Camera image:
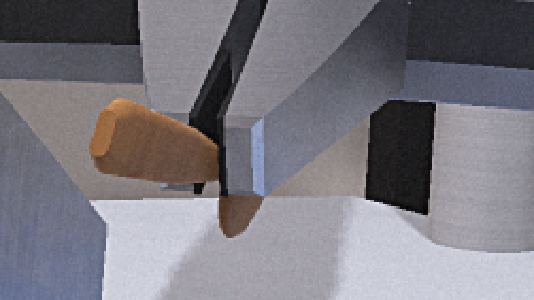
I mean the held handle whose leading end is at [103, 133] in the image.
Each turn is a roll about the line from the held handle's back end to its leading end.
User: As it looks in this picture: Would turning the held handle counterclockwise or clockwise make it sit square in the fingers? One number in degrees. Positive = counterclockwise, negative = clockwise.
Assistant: 13
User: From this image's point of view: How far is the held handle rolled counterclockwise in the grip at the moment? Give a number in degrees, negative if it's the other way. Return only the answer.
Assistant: -13
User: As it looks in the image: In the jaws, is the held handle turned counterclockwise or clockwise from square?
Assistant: clockwise
